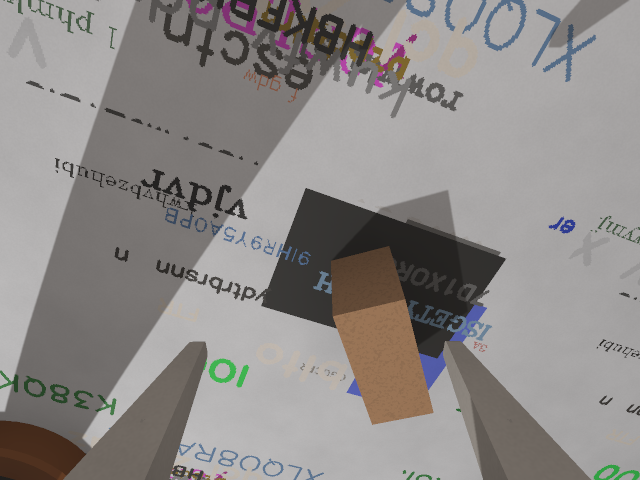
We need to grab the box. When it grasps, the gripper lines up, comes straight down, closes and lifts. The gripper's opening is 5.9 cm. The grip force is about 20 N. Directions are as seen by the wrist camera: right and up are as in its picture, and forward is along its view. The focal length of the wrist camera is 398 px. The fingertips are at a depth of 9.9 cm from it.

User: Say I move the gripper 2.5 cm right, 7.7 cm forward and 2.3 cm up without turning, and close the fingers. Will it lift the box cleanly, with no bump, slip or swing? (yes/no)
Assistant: no

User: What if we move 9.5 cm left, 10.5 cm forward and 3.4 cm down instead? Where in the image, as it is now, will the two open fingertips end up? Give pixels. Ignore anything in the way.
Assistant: (80, 359) and (194, 358)

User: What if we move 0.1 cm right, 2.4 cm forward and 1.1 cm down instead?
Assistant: (230, 363) and (421, 362)

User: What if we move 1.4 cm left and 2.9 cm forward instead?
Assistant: (190, 323) and (373, 322)

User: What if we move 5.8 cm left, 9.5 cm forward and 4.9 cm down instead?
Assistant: (143, 395) and (264, 395)
